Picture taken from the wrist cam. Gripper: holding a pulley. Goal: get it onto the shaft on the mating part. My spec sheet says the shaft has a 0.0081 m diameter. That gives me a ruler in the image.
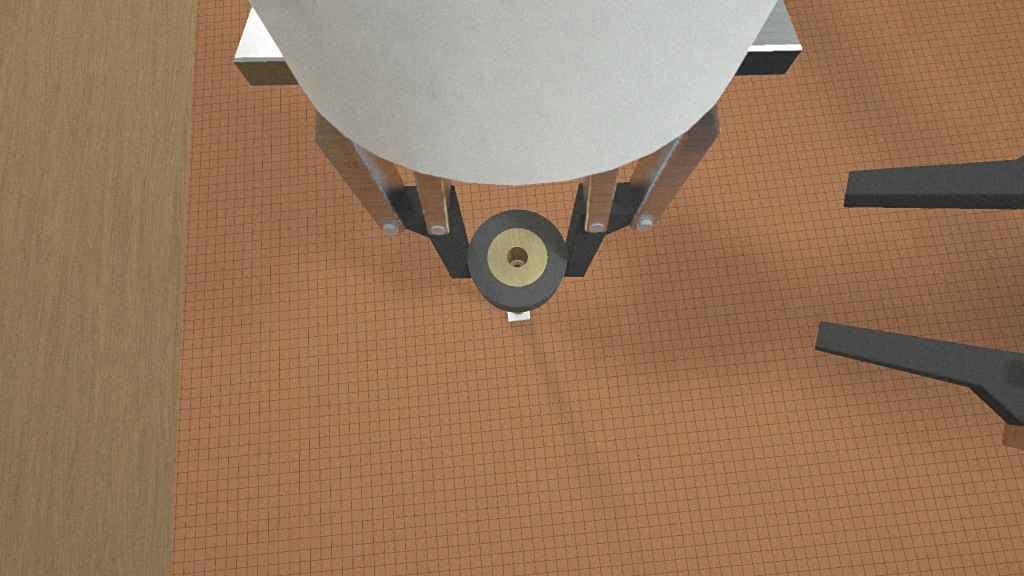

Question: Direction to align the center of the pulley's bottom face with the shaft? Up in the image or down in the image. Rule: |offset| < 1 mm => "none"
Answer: none
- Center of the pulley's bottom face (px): (517, 268)
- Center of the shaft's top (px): (517, 269)
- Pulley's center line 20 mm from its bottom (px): (517, 257)
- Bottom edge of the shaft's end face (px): (517, 274)
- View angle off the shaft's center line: 13°
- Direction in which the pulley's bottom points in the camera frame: [0.02, 0.17, 0.98]
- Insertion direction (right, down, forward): [0.02, 0.17, 0.98]
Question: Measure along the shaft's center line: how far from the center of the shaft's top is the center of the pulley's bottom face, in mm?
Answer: Unclear when looking along the axis: about 0 to 16 mm. A side view would help.
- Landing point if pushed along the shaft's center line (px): (517, 270)
